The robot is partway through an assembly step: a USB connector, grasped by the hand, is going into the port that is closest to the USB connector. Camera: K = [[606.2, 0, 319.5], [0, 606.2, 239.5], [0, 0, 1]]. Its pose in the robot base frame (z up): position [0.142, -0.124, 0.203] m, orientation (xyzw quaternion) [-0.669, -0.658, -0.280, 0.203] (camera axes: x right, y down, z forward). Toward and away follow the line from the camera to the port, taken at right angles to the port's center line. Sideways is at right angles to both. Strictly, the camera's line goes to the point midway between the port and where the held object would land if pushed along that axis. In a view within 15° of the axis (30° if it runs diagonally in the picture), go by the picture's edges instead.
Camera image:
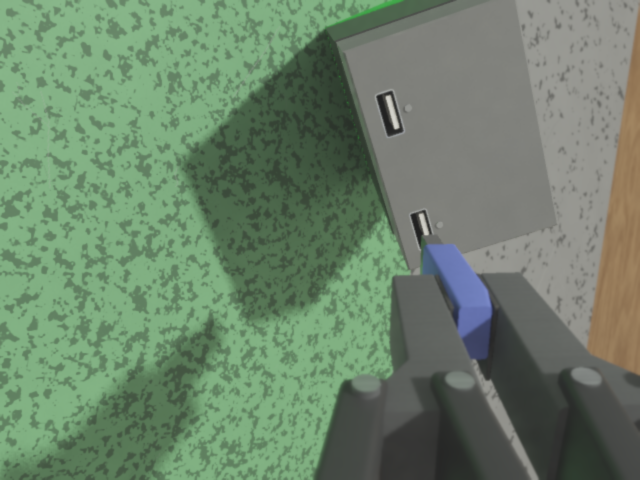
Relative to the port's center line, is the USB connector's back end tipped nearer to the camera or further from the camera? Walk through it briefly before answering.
If it were straight, the USB connector would be seen about 27° from end-on
It's seen about 24° from end-on
Its back end leans 27 - 24 = 3° nearer to the camera, so its tip points further from the camera
Answer: Nearer
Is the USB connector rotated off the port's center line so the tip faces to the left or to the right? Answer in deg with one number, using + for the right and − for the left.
-2
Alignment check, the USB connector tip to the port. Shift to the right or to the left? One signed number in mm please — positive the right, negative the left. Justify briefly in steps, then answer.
Tip at [428, 254], port at [422, 229]
Gap along the axis ≈ 17.5 mm
Pushed straight in, it lands at [417, 231]
Its miss has a component of 5.7 px to the left
Scale that way ≈ 3.32 px/mm
Offset = 5.7 / 3.32 = 1.7 mm
Answer: 1.7
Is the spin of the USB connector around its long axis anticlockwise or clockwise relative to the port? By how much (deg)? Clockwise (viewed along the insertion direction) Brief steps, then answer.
Across its tip, its midline runs from [420, 255] to [436, 254]
Matched to the port, that would run from [420, 257] to [436, 252]
So it's rolled about 17° clockwise
Answer: 17° clockwise
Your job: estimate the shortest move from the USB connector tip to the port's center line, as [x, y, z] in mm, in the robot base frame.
[-0.6, 1.2, 1.1]
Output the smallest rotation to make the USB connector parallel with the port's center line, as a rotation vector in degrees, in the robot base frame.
[0, 3, 2]
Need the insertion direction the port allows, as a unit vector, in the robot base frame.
[-0.28, 0.59, -0.76]
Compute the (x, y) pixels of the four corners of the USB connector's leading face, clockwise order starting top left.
[421, 234], [437, 234], [435, 274], [419, 274]
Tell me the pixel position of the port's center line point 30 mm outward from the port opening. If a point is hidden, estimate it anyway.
[444, 272]
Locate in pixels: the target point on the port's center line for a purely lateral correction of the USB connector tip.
[434, 252]
